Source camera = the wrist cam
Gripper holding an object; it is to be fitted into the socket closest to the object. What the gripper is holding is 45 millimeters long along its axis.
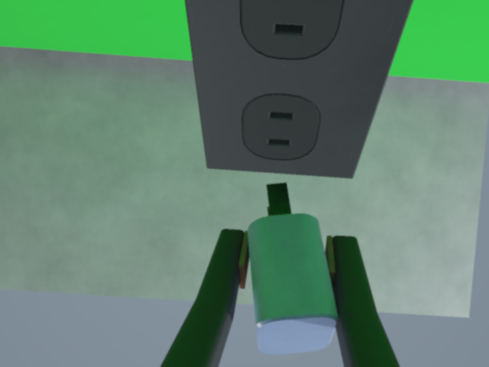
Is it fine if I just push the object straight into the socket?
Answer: No. Swing the object's rear end 9° left, pivoting on its tip. Turn it 3° clockwise, as seen from its rear end. Move the object 8.9 mm to the near side. Then slide it straight in.
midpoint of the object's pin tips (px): (276, 195)
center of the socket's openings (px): (280, 129)
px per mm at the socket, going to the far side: 2.1
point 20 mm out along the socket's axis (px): (277, 178)
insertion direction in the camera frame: [0.09, -0.81, 0.58]
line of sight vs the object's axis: 56°
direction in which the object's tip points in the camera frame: [-0.07, -0.80, 0.59]
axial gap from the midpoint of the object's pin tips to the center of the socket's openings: 20.3 mm
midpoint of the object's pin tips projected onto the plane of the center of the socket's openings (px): (279, 147)
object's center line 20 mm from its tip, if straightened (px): (273, 251)
